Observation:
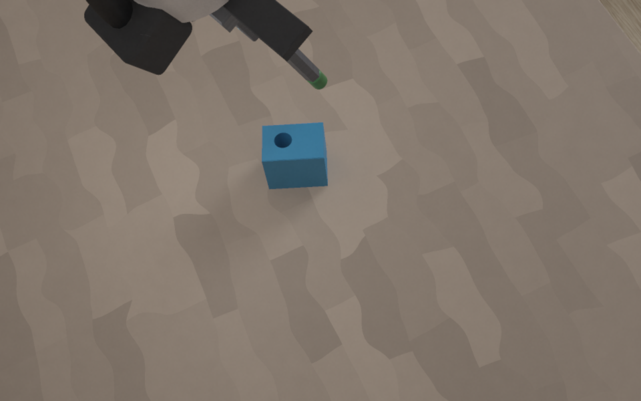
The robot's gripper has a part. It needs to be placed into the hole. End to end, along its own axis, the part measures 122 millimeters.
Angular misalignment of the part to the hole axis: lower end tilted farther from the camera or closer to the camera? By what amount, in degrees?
9 deg farther

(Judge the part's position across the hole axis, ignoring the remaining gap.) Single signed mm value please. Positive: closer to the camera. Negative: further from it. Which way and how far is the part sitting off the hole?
-28.9

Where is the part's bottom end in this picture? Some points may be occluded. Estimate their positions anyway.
x=320, y=82

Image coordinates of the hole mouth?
x=283, y=140

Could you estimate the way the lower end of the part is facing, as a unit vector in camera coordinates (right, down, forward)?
[0.38, 0.24, 0.89]

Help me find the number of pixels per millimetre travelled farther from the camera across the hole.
1.4

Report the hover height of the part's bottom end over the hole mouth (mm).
11.6

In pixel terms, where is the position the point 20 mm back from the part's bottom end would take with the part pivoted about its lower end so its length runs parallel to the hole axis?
x=317, y=61

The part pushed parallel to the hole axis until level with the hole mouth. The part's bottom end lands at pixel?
x=321, y=93
